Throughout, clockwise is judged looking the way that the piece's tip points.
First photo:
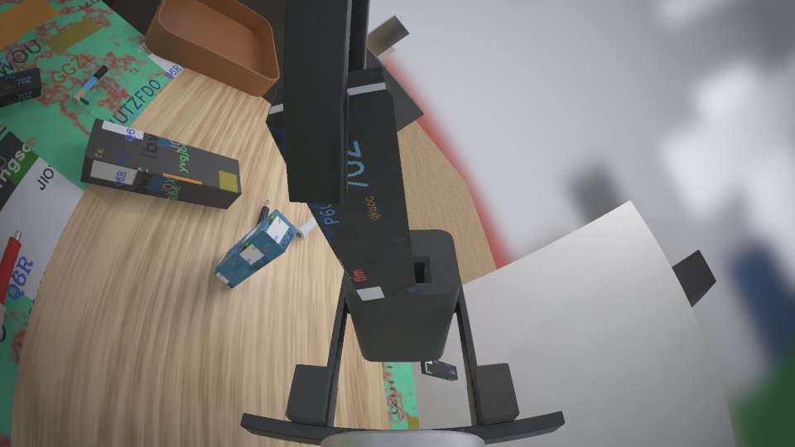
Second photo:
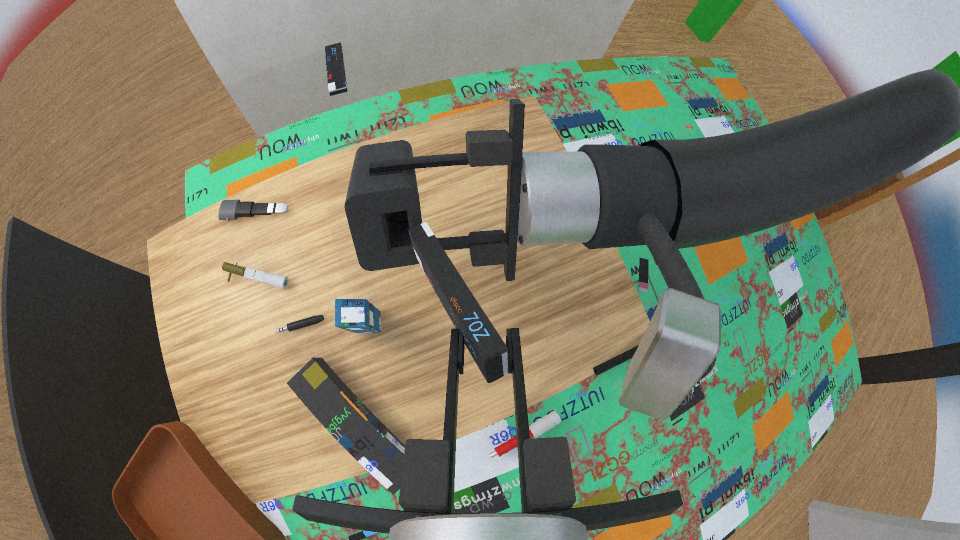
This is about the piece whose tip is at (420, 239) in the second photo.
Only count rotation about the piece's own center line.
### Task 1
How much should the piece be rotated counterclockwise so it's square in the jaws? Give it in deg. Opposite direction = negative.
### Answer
-5
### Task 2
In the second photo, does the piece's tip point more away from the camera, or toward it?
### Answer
away
